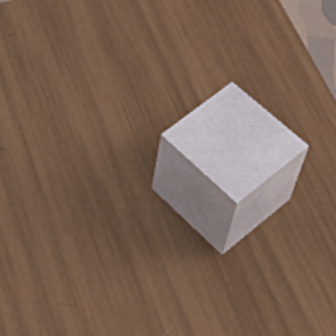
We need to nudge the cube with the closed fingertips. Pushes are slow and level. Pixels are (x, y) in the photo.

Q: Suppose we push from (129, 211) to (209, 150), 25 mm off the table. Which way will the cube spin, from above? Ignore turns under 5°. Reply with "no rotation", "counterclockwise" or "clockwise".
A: clockwise
